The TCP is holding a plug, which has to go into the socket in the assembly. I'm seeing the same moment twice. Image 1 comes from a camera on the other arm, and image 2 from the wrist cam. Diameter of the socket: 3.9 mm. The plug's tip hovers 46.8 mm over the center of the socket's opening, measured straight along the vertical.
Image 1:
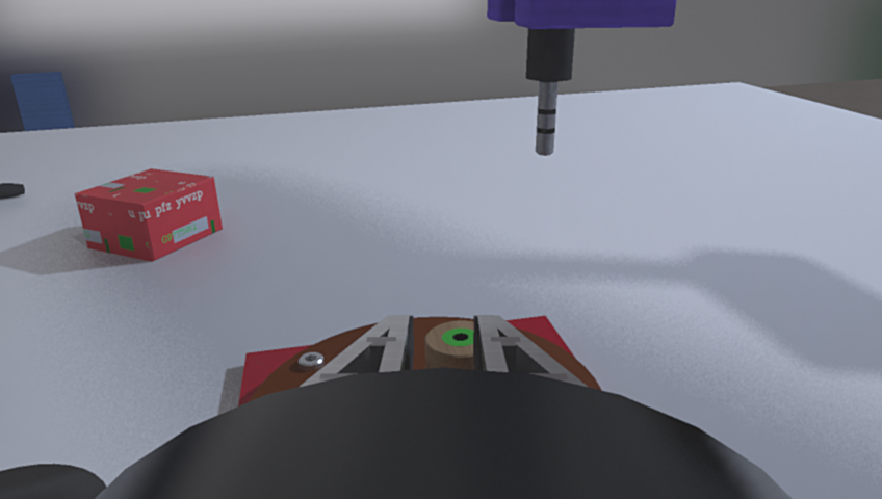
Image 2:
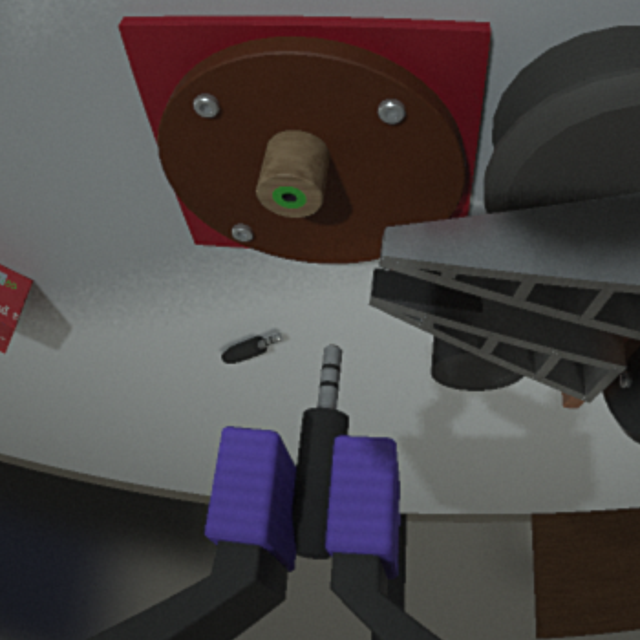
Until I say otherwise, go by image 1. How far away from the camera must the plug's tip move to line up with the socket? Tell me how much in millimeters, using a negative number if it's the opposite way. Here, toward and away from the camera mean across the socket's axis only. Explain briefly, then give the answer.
Image 1: tip at (544, 154), socket at (460, 337)
Image 2: tip at (333, 347), socket at (289, 197)
Let g be the gap along the axis, d the offset away from image 1's camera, and s the offset to the right in image 1
s ≈ 17.7 mm
In image 1 it looks 33.7 mm out along the axis: 0.87 g + 0.49 d - 0.03 s = 33.7
In image 2 it looks 13.1 mm across the axis (right is positive): -1.0 d + 0.01 s = 13.1
Solving: g = 46.6 mm, d = -12.9 mm
So: 12.9
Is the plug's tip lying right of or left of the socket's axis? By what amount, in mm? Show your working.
Tip at (544, 154), socket at (460, 337)
Gap along the axis ≈ 46.8 mm
Pushed straight in, it lands at (540, 367)
Its miss has a component of 79.4 px right
Scale that way ≈ 4.49 px/mm
Offset = 79.4 / 4.49 = 17.7 mm
So: right, 17.7 mm
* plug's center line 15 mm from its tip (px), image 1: (548, 72)
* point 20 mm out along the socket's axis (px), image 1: (458, 258)
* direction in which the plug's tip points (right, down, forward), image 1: [0.00, 0.93, 0.37]
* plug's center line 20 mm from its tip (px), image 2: (322, 448)
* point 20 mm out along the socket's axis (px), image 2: (276, 265)
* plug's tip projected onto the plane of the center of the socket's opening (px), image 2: (354, 162)
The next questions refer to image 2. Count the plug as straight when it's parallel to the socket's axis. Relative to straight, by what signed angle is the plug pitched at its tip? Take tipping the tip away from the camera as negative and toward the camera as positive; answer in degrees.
-2°
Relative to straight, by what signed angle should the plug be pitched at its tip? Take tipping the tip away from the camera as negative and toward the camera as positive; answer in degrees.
+2°
